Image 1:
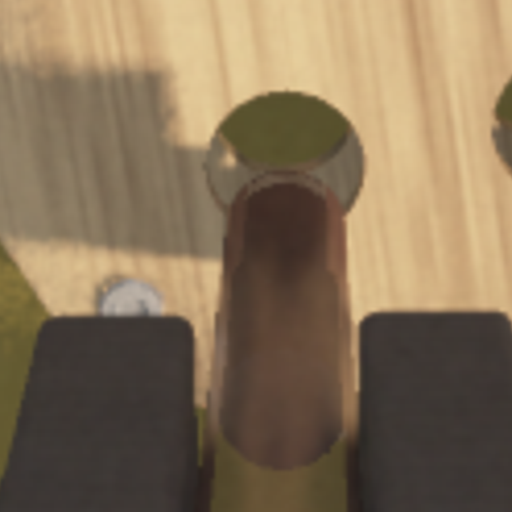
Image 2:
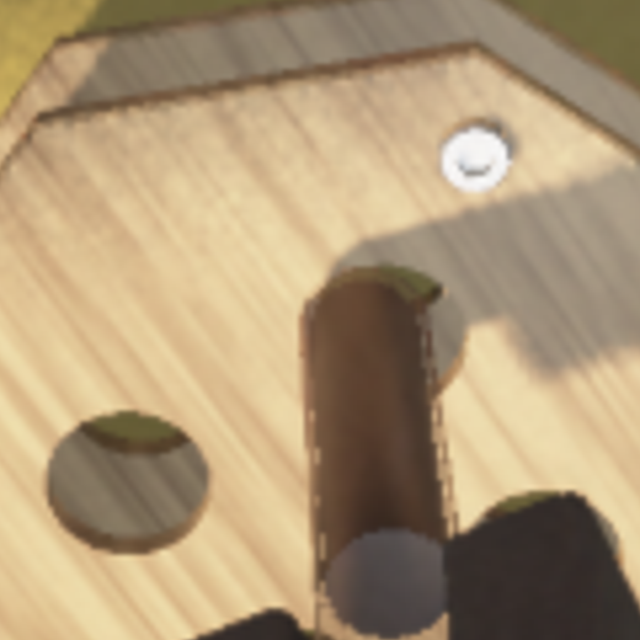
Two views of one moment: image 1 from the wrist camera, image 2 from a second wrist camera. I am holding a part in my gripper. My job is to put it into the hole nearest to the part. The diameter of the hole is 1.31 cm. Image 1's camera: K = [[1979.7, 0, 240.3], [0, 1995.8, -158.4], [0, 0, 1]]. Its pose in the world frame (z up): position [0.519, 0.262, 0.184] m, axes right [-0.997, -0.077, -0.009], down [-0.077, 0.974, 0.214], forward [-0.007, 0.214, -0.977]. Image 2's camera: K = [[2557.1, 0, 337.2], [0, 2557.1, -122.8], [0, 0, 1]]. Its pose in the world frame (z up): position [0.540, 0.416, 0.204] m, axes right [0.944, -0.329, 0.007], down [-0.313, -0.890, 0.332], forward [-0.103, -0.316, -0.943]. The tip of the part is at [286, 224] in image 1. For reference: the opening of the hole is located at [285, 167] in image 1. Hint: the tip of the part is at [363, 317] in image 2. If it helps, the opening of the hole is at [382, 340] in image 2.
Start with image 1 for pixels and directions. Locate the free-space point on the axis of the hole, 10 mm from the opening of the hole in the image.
[286, 216]
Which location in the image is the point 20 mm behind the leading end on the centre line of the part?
[283, 327]
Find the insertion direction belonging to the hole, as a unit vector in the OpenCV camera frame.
[0.01, -0.21, 0.98]
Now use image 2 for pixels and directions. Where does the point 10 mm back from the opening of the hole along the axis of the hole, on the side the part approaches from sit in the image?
[386, 409]
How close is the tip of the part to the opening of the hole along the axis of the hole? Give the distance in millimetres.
3 mm
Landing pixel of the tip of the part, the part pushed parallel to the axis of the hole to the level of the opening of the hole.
[362, 300]
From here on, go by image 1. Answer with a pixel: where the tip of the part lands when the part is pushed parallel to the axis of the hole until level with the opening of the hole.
[285, 211]
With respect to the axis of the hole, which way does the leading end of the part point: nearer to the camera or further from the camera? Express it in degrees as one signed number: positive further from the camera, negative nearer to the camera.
2
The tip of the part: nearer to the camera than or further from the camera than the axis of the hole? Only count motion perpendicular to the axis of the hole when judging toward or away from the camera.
further
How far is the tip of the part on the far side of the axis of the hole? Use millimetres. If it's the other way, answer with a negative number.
4
